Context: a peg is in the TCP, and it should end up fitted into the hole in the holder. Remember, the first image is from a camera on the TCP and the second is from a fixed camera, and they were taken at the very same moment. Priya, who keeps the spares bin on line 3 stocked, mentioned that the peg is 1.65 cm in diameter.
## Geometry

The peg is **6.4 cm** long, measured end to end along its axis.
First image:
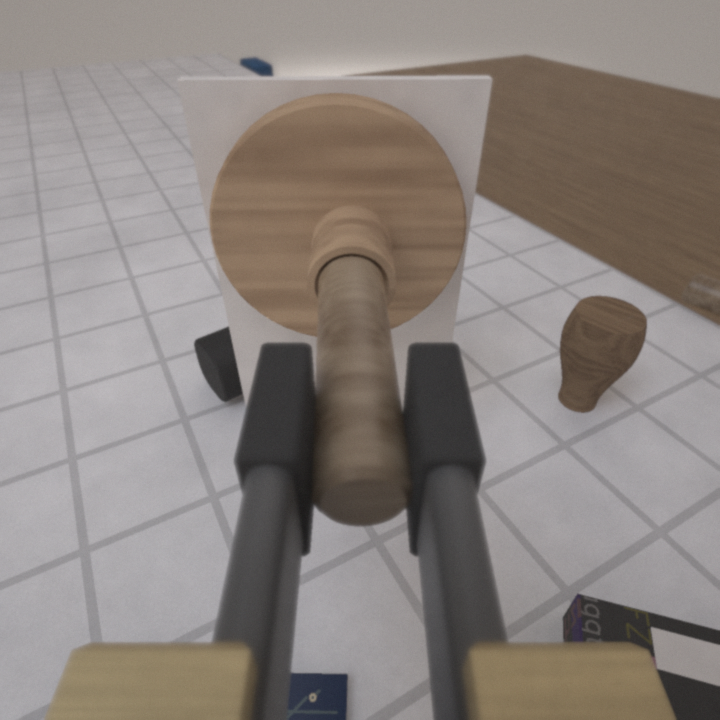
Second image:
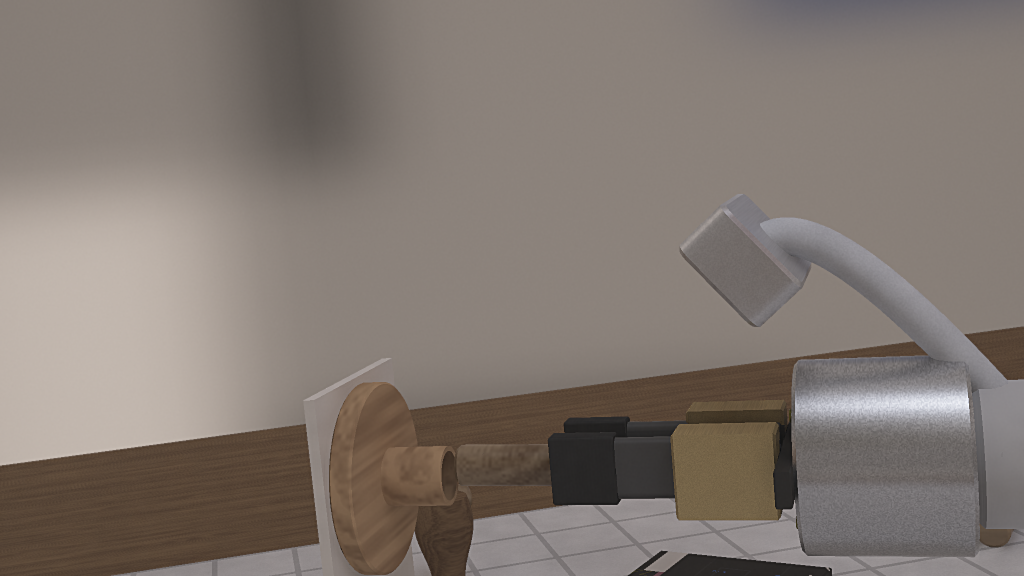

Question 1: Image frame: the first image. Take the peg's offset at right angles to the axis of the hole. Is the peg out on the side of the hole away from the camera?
No
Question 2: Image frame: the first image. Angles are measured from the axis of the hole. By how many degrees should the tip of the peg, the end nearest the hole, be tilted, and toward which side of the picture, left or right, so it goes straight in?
2° to the right
